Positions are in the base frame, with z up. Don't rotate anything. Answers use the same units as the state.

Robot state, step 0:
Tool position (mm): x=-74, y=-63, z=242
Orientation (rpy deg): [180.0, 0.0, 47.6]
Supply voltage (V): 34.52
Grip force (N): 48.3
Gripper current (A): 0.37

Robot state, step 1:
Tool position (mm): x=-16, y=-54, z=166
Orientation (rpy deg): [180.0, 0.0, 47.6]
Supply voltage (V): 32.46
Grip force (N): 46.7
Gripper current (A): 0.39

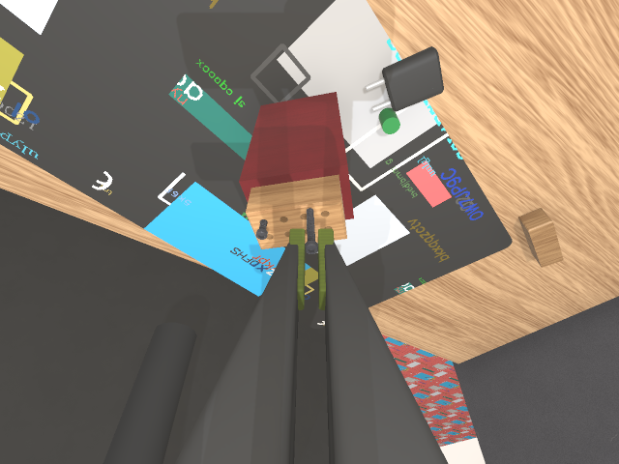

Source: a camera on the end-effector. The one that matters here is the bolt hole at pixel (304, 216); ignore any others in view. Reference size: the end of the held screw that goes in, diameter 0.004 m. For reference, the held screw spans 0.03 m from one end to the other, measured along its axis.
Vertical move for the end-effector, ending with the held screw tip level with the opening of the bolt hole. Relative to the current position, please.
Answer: x=0, y=0, z=-6
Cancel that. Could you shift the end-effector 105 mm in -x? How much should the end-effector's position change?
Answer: x=-105, y=0, z=0
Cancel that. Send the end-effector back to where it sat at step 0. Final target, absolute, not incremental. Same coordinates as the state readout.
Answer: x=-74, y=-63, z=242
